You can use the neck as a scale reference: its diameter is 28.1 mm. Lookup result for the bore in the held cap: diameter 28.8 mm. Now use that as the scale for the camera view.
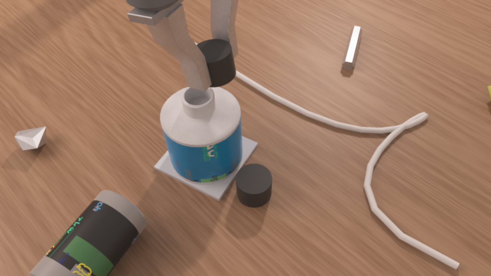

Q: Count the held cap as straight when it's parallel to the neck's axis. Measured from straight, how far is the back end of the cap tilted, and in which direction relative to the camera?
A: 7°, away from the camera
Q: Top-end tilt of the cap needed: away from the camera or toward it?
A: The top end needs tilting 7° toward the camera.
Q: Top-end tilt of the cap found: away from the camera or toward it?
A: The top end is tilted 7° away from the camera.
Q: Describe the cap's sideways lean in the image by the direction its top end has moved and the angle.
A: Left, 5°
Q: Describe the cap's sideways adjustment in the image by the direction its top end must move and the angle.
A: Right, 5°
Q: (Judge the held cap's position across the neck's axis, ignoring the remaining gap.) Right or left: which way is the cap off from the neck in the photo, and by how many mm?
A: Right, 17.7 mm
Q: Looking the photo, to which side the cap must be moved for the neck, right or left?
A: Left
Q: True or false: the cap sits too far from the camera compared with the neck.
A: True
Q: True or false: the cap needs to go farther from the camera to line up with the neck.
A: False
